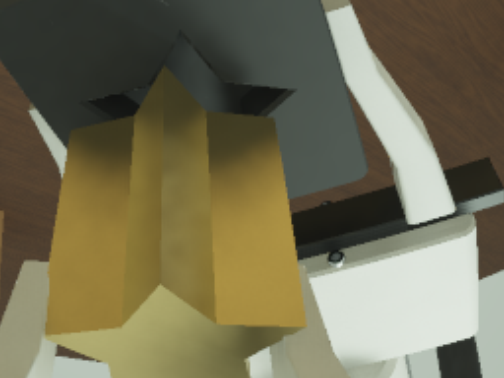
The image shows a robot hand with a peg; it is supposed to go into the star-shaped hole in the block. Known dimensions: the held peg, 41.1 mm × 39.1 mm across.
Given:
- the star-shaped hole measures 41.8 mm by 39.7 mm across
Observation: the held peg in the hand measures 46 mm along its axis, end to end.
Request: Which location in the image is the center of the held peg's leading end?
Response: (174, 147)

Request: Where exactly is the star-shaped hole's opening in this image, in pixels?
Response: (189, 122)

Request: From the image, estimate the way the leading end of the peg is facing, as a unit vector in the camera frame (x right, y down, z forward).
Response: [0.00, -0.68, 0.73]

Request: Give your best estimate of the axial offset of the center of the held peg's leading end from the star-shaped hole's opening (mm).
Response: 6.1

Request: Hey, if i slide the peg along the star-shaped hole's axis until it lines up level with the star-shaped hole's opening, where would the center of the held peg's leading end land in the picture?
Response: (174, 126)

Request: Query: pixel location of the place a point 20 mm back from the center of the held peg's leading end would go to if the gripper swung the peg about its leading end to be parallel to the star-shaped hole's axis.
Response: (173, 224)

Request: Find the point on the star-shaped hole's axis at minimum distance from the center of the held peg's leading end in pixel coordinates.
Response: (189, 142)

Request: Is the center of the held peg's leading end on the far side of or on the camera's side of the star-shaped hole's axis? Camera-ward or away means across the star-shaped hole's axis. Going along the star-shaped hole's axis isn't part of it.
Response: Far side

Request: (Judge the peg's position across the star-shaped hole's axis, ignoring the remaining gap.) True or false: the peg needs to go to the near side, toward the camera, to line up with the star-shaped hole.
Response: True

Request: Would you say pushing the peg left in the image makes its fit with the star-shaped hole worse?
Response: Yes

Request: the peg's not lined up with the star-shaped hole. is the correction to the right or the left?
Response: to the right
